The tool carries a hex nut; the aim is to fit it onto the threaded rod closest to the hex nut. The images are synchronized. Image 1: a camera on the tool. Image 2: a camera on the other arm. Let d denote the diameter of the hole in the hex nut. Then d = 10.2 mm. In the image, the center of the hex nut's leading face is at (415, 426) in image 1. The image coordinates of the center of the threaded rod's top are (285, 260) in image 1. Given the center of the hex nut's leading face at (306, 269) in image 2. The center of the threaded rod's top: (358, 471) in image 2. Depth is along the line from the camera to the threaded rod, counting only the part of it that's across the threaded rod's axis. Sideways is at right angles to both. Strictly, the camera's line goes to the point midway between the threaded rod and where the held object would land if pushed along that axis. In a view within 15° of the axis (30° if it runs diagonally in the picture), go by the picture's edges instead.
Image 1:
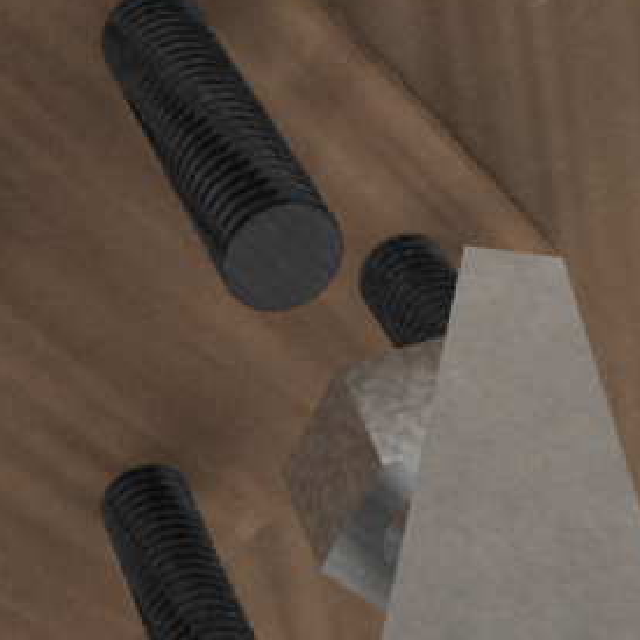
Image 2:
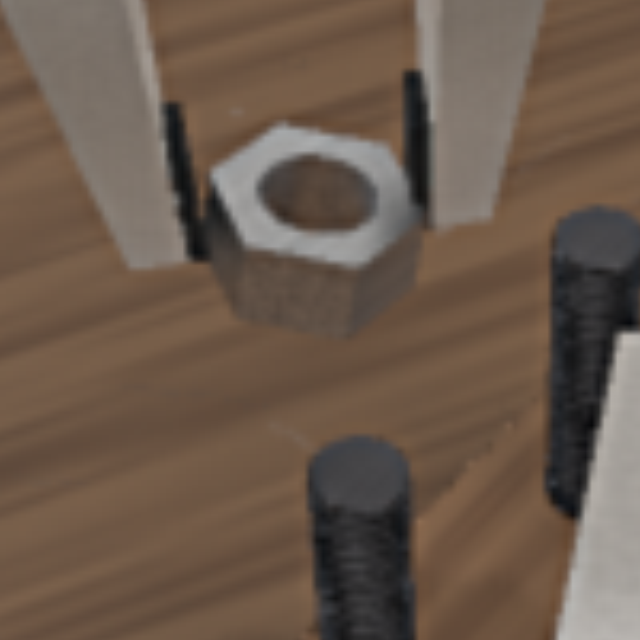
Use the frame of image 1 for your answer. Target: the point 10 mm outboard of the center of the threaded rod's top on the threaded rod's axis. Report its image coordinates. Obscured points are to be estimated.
(329, 333)

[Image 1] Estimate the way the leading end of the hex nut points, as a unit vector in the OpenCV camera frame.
[-0.36, -0.70, 0.61]

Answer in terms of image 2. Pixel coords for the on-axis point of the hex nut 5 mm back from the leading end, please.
(313, 225)

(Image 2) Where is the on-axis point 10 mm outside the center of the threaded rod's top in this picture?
(354, 396)

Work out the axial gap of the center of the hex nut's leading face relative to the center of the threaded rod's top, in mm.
26.0 mm

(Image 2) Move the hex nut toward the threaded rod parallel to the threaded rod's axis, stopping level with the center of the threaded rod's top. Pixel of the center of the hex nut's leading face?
(320, 476)

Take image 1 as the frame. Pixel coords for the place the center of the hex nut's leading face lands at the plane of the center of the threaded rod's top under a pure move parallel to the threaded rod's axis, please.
(289, 219)

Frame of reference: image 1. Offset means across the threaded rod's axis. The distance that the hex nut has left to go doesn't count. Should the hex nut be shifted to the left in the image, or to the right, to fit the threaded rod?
It should be shifted to the left.

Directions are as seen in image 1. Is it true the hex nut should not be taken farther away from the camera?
No

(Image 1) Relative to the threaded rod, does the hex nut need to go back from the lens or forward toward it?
Back from the lens, 3.1 mm.

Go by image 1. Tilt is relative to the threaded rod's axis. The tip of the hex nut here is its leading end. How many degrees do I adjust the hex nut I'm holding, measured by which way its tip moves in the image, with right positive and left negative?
-4.8°

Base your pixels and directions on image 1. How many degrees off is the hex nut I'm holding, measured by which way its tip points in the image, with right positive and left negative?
4.8°

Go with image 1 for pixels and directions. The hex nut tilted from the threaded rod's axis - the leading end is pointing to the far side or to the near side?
near side
